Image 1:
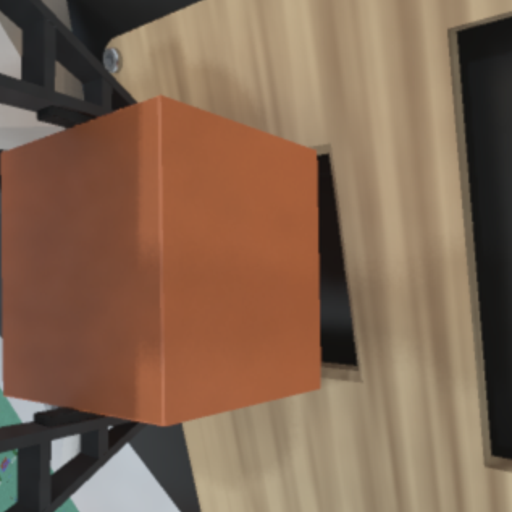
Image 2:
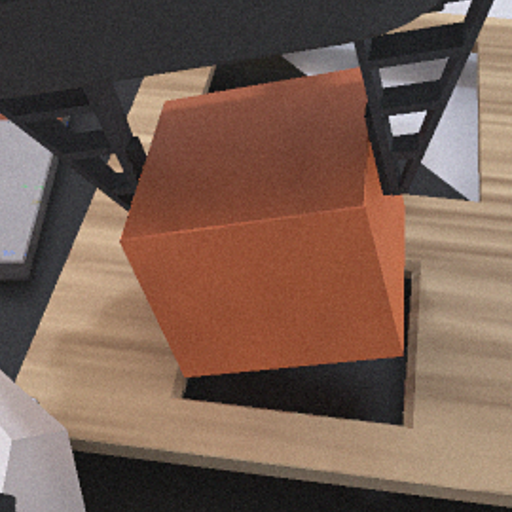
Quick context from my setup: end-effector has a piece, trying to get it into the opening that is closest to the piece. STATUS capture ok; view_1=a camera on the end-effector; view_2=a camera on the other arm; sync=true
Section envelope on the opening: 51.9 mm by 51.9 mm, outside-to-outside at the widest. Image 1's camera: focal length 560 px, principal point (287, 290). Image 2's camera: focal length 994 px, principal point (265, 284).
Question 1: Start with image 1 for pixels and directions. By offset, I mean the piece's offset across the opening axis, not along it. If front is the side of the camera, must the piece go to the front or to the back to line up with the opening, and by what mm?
To the back, 2 mm.

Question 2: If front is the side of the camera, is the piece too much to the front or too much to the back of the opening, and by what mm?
Too much to the front, 2 mm.

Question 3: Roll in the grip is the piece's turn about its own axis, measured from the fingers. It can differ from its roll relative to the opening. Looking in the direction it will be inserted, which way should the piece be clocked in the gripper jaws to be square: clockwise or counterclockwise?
Clockwise

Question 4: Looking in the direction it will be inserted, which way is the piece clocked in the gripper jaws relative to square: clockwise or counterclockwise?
Counterclockwise

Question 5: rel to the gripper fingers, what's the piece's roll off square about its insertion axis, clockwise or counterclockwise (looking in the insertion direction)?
counterclockwise

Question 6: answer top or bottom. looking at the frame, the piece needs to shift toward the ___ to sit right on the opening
bottom

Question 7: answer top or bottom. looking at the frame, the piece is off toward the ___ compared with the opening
top

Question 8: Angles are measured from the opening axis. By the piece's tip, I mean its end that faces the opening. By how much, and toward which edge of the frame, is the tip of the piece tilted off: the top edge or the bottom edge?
16° toward the bottom edge

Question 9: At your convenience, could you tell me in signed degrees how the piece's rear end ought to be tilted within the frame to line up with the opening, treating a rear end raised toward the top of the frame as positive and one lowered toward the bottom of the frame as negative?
-16°

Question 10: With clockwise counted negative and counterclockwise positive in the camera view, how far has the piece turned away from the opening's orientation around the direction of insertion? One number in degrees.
+2°

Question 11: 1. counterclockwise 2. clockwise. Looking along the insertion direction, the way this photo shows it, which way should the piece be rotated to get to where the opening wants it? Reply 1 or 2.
2
